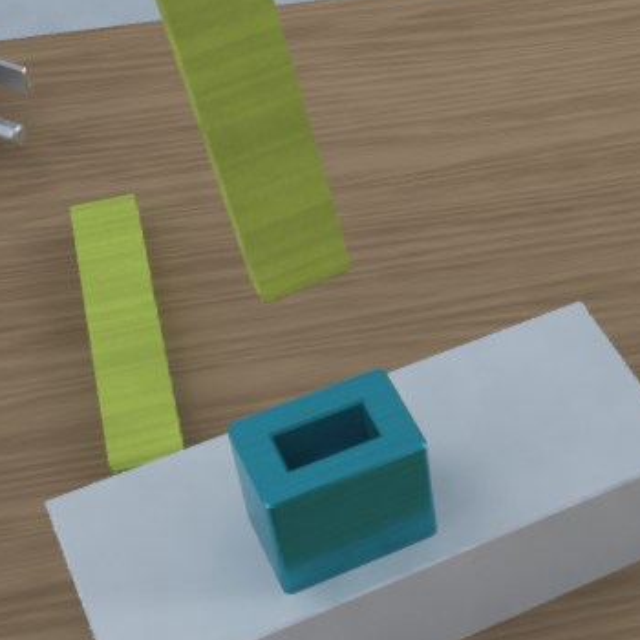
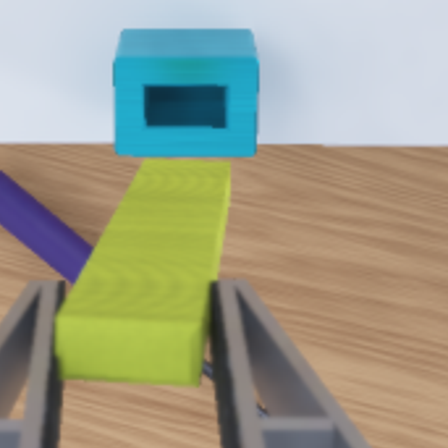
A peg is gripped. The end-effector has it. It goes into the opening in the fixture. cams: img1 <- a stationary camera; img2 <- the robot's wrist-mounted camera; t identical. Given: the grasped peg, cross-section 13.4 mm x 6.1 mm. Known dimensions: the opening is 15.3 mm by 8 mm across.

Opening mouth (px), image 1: [326, 434]
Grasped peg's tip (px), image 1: [303, 279]
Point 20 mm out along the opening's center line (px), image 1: [310, 347]
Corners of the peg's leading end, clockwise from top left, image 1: [260, 286], [335, 256], [345, 272], [269, 302]
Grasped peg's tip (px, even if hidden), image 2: [187, 177]
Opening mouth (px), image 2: [185, 107]
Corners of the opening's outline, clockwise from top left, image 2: [144, 86], [227, 87], [226, 128], [144, 128]
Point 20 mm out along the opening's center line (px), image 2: [184, 142]
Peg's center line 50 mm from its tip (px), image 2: [156, 270]
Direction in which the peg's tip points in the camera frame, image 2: [0.12, -0.21, 0.97]
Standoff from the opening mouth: 34.9 mm
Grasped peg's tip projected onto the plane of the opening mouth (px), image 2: [188, 112]
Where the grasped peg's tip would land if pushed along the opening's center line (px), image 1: [331, 436]

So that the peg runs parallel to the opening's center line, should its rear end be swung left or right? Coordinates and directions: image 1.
Right

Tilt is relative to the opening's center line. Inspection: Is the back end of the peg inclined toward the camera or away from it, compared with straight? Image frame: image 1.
The back end is inclined 7° away from the camera.

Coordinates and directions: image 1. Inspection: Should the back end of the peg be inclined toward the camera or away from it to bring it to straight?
The back end should be inclined 7° toward the camera.

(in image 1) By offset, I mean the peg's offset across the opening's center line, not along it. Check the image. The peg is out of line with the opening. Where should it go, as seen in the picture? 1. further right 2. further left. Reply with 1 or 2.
2

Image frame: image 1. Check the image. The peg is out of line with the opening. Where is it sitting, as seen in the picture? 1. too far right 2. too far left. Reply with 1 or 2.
1

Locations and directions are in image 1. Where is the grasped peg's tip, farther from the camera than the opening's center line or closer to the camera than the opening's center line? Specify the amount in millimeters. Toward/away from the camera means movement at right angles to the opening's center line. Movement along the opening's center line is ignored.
Closer, 0.7 mm

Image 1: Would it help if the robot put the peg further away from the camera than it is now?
Yes

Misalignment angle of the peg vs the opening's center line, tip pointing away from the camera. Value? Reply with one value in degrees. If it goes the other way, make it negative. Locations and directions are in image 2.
8

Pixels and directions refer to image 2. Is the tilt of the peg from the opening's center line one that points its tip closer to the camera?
No
